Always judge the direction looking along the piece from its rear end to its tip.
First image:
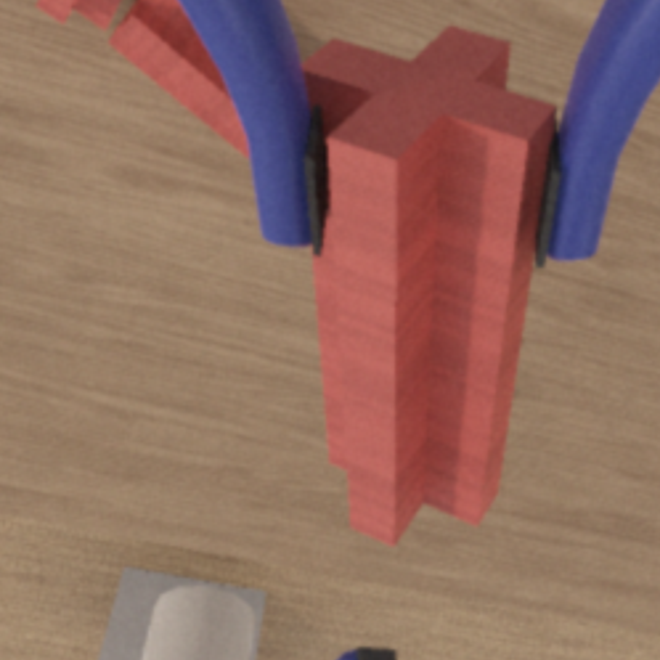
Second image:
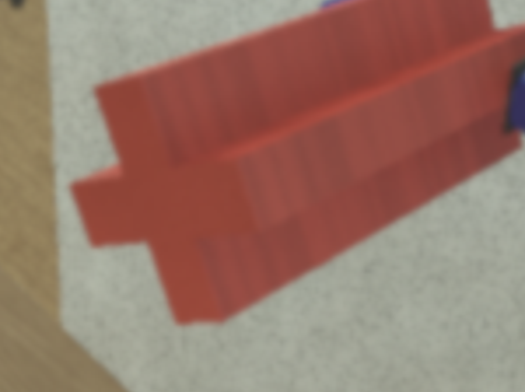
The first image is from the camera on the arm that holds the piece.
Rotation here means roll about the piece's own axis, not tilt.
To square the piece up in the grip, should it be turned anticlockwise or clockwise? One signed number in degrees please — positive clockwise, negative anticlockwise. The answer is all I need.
-26
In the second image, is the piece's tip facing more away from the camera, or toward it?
Toward
